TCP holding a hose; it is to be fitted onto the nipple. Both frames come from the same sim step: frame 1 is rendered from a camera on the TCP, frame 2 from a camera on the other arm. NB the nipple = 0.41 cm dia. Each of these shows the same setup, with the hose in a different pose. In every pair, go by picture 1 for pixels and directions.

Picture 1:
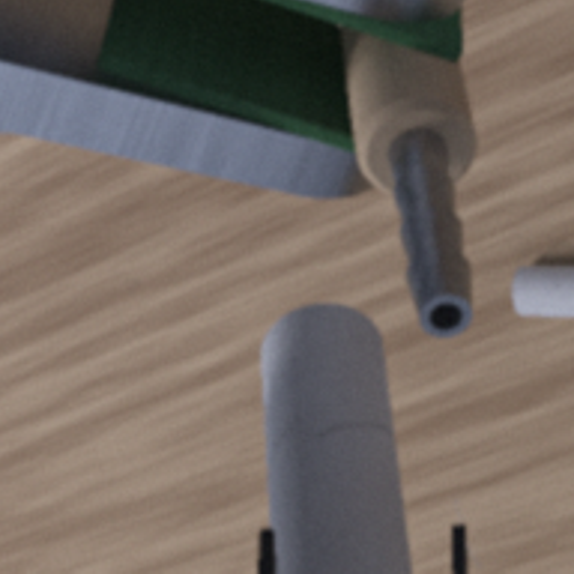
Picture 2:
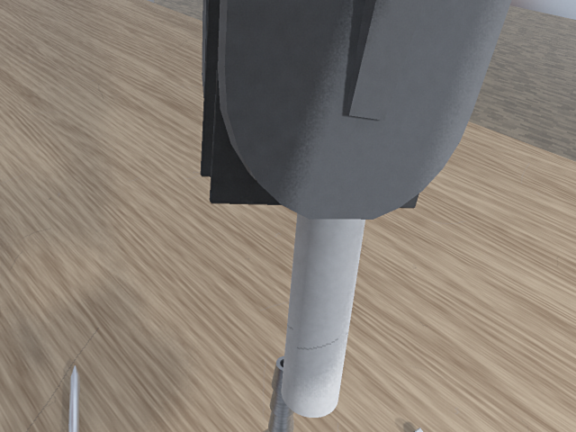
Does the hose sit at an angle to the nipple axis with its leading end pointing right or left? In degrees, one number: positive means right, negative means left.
0.0

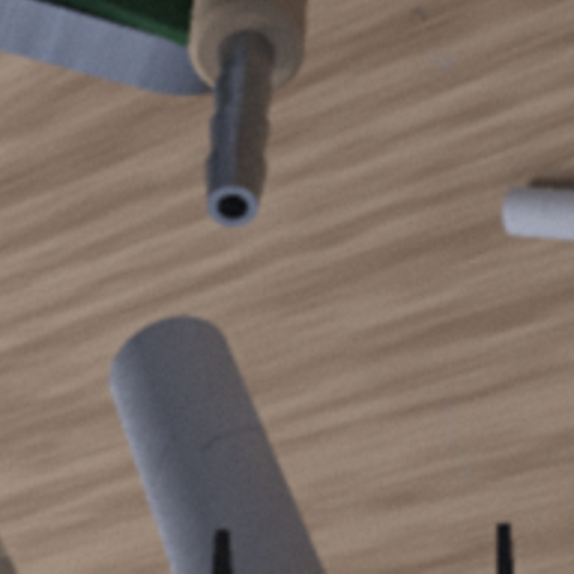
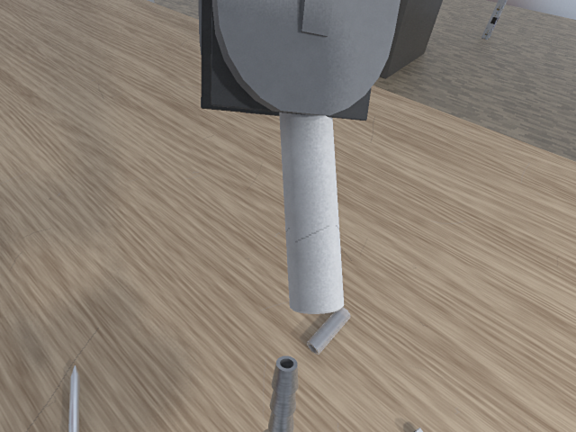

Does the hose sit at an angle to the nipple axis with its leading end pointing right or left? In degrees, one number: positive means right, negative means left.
-19.5
